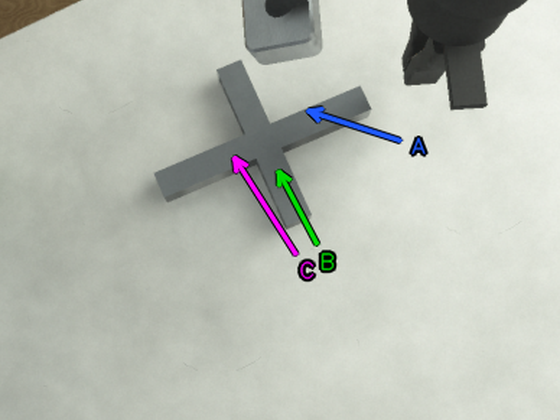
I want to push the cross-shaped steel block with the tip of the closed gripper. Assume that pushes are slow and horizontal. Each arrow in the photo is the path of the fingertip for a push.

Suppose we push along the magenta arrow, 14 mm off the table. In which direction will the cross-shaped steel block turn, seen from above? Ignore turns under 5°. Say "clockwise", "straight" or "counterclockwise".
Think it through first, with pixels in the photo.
The push goes from [295, 253] to [235, 158].
In the photo, it goes mostly up.
The center of mass is at [263, 144].
The push's line passes left of the center of mass.
Pushing up, left of the center of mass, turns it clockwise.
Answer: clockwise
